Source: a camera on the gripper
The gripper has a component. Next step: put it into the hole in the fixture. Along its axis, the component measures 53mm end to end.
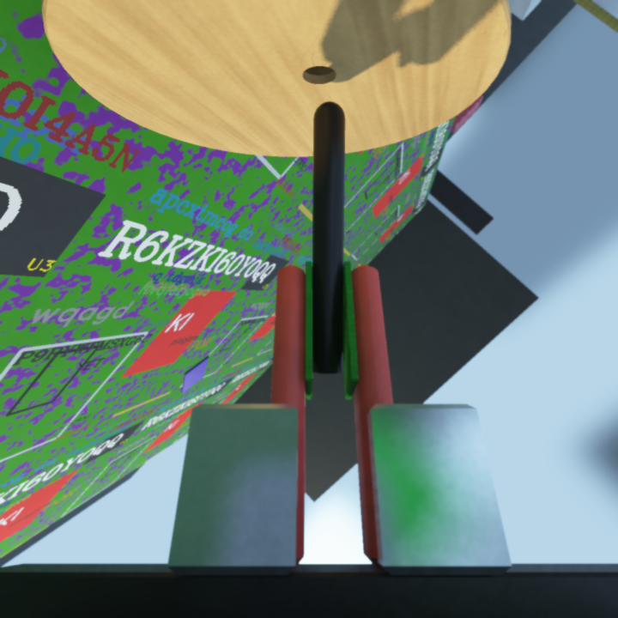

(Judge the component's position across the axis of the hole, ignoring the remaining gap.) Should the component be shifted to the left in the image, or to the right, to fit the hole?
It should be shifted to the left.
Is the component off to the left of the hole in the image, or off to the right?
It's off to the right.
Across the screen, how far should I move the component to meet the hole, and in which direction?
2.0 mm to the left
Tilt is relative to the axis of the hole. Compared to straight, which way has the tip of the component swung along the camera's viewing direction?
Away from the camera
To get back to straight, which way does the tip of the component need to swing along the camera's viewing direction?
Toward the camera
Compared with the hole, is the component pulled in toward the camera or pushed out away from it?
Pushed out
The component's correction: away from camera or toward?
Toward the camera.
